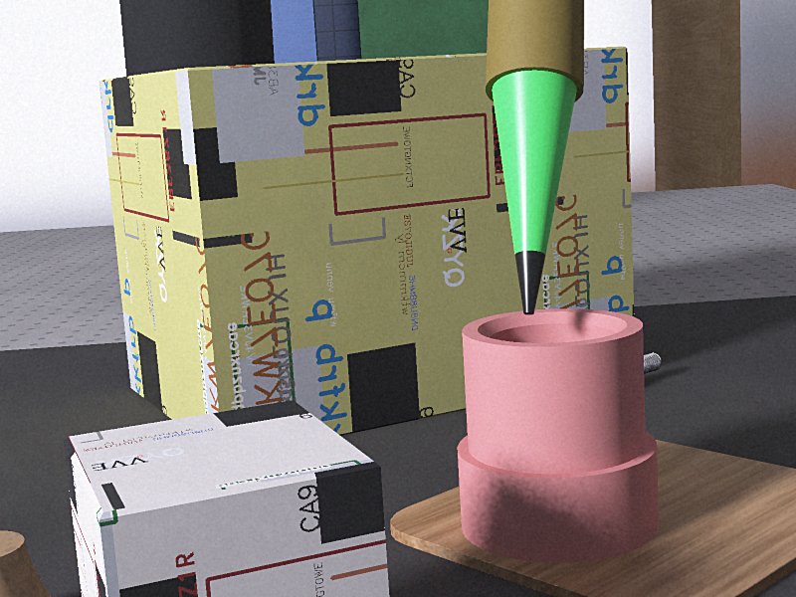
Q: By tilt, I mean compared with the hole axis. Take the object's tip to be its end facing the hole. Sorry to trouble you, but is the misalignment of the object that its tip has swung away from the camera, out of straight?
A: No
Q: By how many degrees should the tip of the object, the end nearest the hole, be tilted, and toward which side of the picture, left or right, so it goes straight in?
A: 3.3° to the right
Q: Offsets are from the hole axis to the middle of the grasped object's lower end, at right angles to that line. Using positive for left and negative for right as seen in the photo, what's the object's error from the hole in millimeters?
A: +4 mm
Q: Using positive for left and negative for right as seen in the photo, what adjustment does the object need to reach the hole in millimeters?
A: -4 mm
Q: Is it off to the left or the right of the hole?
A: left
